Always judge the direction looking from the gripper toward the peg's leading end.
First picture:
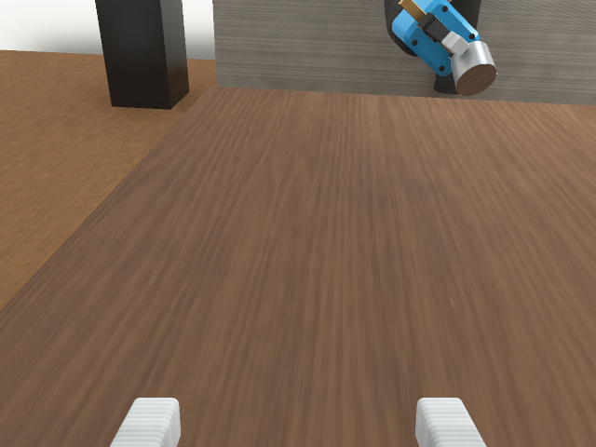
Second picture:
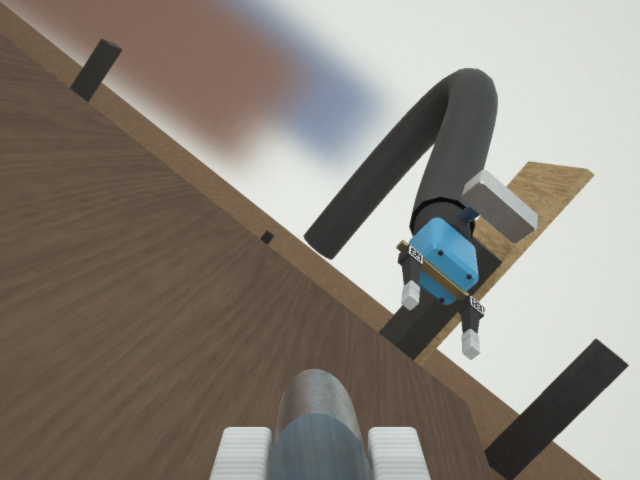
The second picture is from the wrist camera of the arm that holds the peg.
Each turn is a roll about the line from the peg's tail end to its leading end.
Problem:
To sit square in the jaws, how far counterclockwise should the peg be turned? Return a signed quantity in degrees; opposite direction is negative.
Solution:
-8
